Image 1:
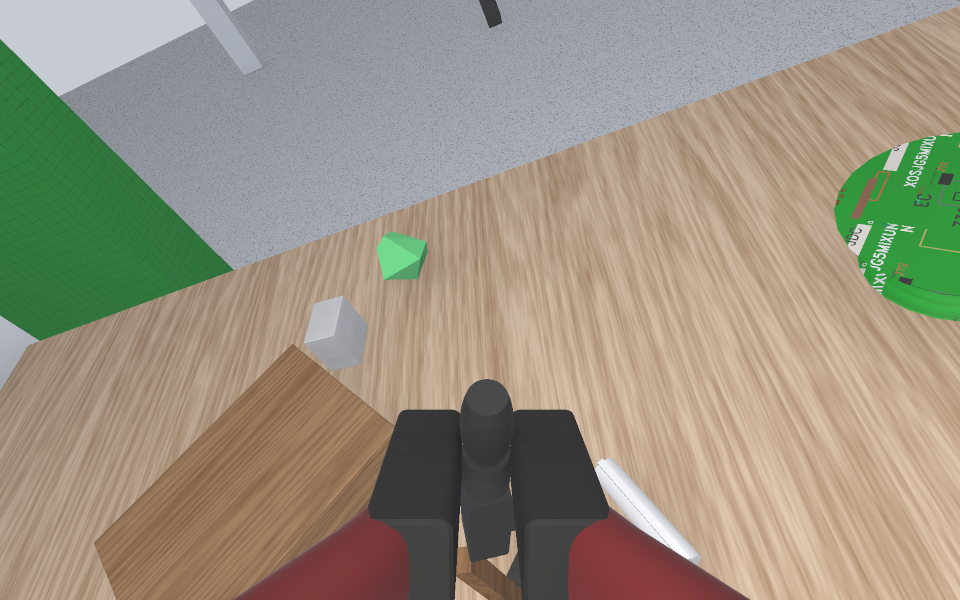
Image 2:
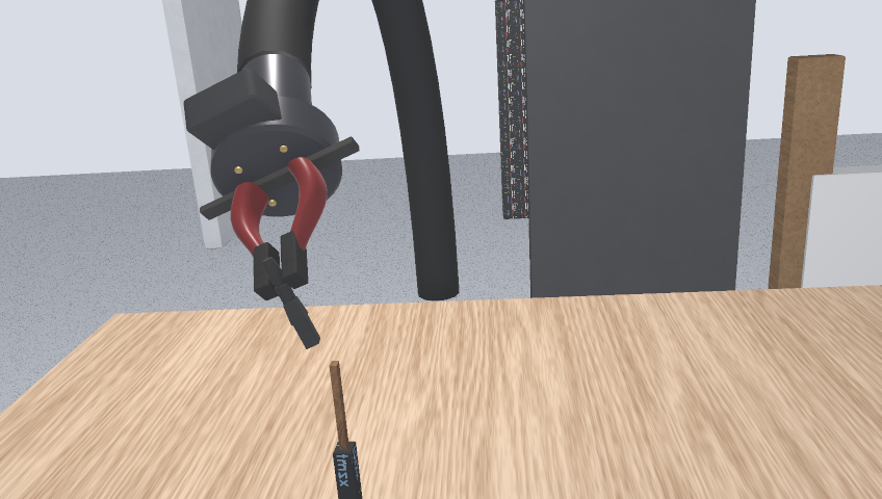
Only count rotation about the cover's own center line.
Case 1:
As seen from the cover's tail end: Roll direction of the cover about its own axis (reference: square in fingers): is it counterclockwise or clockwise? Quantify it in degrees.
Counterclockwise, 12.6°
